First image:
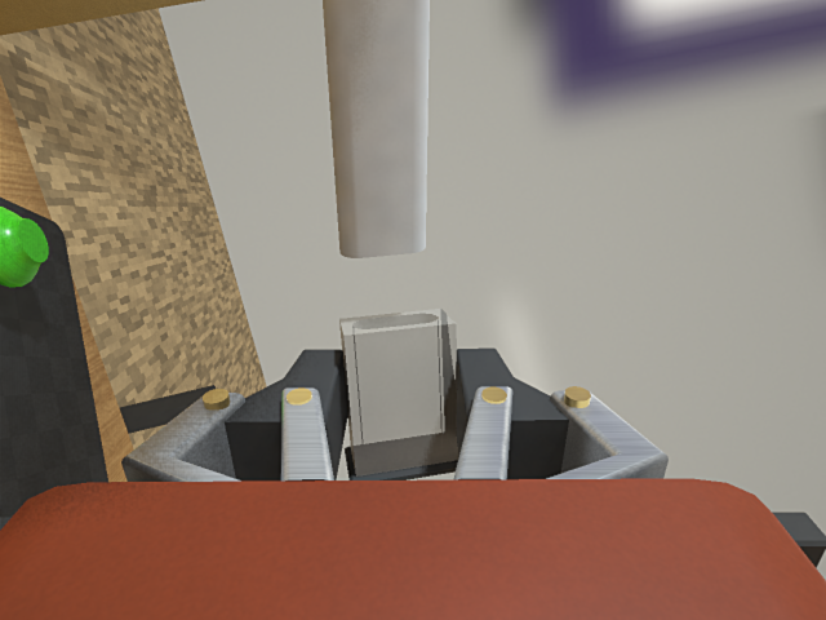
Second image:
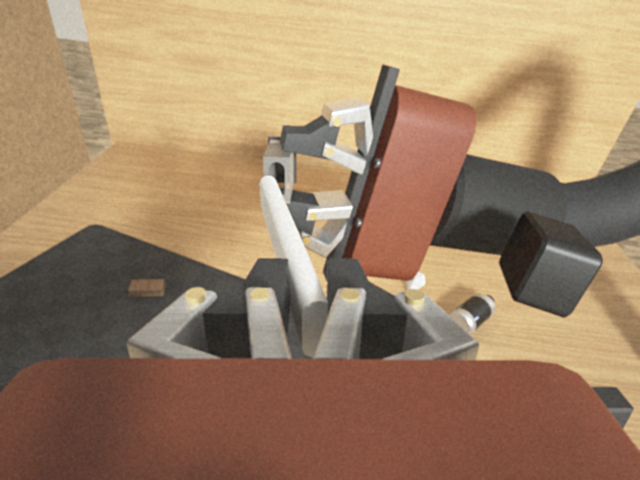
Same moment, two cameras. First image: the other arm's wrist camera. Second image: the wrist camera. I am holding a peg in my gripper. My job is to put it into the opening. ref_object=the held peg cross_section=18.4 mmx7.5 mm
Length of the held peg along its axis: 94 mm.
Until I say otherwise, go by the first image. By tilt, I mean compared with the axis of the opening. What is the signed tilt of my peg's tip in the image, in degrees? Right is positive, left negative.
-2°

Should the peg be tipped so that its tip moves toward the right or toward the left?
Its tip should move toward the right.

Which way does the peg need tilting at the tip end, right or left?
Right

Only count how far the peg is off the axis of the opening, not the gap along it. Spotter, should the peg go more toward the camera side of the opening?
Yes

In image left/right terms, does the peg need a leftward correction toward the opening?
No

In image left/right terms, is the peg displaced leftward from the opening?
Yes

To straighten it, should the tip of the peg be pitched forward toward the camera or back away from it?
The tip should be pitched forward toward the camera.

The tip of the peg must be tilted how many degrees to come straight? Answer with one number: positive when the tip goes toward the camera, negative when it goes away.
+14°
